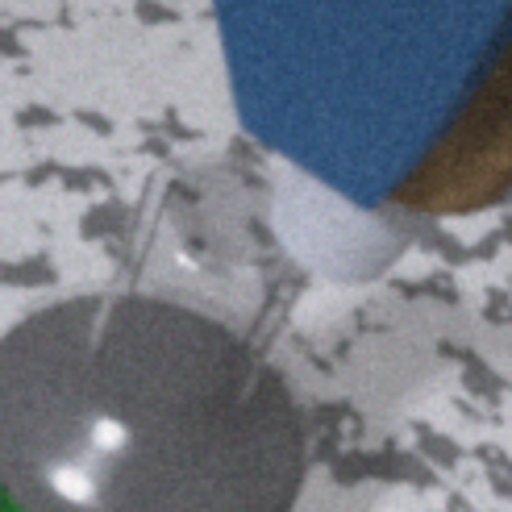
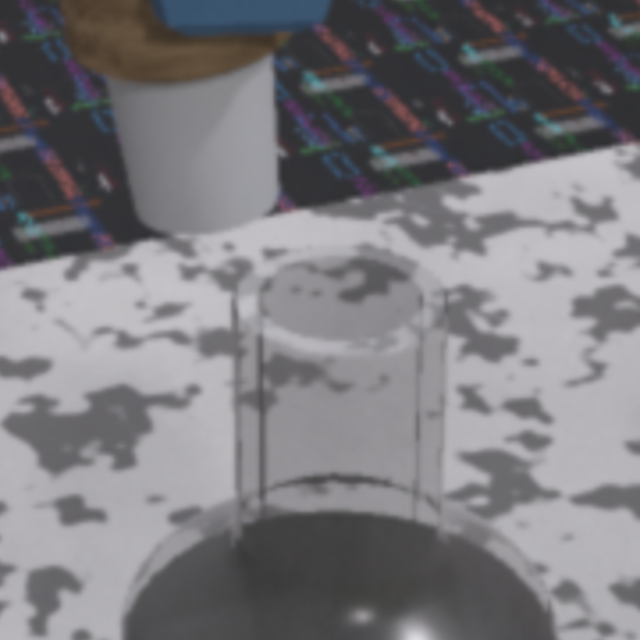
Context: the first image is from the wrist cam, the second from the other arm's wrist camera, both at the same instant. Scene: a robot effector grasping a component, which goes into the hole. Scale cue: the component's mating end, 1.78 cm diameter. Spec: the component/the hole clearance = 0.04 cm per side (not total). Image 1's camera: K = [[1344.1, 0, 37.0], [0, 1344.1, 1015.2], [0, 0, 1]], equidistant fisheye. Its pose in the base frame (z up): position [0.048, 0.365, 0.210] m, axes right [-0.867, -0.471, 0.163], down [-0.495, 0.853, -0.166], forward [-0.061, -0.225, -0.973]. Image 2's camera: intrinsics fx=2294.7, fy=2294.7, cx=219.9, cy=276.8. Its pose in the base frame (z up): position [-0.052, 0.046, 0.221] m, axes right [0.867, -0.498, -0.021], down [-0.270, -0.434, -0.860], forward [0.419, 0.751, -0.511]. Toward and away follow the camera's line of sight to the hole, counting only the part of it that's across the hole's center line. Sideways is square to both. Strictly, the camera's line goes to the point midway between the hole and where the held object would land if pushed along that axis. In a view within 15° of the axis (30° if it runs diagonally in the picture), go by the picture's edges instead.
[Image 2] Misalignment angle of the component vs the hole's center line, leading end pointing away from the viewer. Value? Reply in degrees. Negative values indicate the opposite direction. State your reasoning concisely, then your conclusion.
If it were straight, the component would be seen about 61° from end-on
It's seen about 62° from end-on
Its top leans 62 - 61 = 1° away from the viewer, so its leading end points toward the viewer
Answer: -1

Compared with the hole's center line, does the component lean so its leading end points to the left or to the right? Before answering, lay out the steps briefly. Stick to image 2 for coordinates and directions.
Leading end at [207, 200]
10 mm back along its center line: [196, 119]
If it were straight, that would be at [205, 119]
The difference has a component of 9.1 px to the left
At about 9.26 px/mm, that's 9.1 / 9.26 = 1.0 mm
Its top leans asin(1.0 / 10) = 6° that way, so its leading end points to the right
Answer: right
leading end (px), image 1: [333, 231]
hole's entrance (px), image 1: [234, 214]
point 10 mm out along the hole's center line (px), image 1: [257, 162]
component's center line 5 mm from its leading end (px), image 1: [349, 207]
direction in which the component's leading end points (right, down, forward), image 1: [-0.20, 0.07, 0.98]
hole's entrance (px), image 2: [339, 297]
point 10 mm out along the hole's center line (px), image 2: [340, 220]
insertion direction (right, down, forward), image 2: [0.02, 0.86, 0.51]
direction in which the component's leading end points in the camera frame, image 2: [0.12, 0.86, 0.49]
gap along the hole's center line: 12.6 mm
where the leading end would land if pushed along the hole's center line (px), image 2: [210, 297]
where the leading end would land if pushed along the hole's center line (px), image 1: [298, 295]

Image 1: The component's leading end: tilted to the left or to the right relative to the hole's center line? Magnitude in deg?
left, 4°

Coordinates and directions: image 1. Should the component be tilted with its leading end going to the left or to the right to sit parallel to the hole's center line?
right
